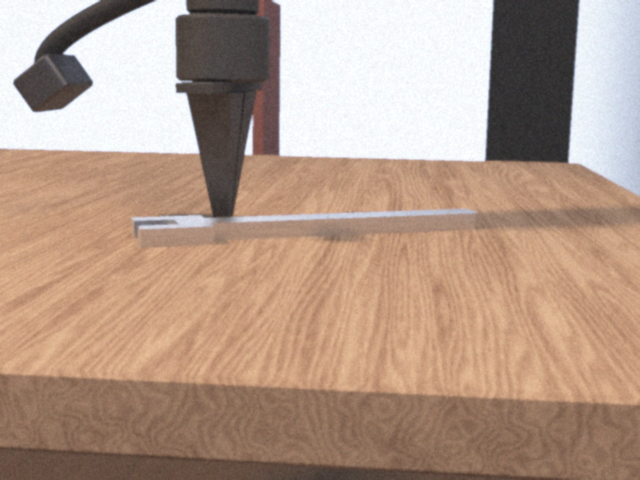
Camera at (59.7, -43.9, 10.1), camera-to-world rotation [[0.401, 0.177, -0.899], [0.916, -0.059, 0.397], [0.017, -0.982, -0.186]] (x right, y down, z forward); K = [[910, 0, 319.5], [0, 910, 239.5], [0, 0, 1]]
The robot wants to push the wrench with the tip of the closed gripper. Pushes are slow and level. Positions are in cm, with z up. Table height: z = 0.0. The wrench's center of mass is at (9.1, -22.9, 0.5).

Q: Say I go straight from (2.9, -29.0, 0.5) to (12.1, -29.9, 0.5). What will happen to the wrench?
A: It slides, and turns counterclockwise by about 30° (seen from above).
